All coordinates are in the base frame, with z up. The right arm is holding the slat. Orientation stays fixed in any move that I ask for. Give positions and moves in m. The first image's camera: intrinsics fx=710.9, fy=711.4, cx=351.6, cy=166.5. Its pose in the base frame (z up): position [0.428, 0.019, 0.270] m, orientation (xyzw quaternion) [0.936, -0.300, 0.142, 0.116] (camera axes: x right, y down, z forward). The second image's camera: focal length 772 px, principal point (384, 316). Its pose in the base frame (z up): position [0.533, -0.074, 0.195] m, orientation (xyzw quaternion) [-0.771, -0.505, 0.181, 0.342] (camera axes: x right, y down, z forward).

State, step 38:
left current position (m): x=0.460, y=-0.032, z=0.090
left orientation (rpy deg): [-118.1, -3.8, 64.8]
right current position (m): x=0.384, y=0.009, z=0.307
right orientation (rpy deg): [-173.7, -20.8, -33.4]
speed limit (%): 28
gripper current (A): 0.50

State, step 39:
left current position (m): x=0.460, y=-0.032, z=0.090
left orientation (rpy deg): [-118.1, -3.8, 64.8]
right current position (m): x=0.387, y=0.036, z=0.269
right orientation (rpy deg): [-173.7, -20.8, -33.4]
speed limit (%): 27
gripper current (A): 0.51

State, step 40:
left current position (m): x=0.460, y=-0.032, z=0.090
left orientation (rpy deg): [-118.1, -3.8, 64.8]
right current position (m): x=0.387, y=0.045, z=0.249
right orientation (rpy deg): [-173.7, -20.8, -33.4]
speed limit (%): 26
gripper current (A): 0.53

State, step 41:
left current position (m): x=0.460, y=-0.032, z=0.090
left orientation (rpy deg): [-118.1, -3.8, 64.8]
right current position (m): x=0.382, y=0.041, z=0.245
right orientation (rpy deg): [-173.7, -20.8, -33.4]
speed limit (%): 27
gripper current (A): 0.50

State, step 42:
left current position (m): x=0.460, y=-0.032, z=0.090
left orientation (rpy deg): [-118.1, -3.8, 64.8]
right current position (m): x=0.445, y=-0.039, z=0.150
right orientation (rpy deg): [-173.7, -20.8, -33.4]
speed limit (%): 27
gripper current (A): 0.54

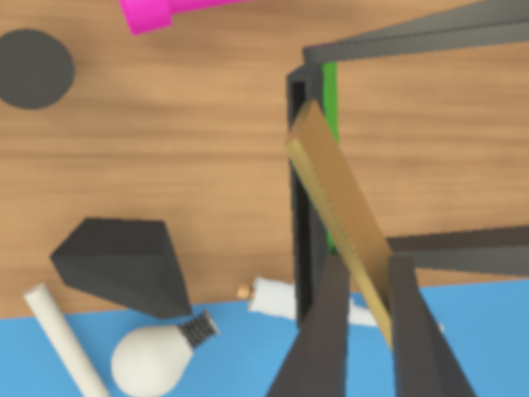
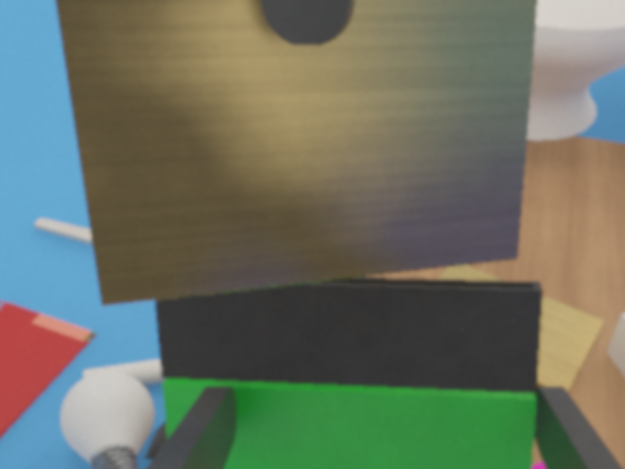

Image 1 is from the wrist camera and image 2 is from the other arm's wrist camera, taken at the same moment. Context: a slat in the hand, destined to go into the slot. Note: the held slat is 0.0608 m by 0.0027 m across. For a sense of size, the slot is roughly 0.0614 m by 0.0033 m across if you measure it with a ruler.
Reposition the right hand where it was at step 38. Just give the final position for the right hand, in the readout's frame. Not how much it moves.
x=0.384, y=0.009, z=0.307
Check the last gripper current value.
0.54 A
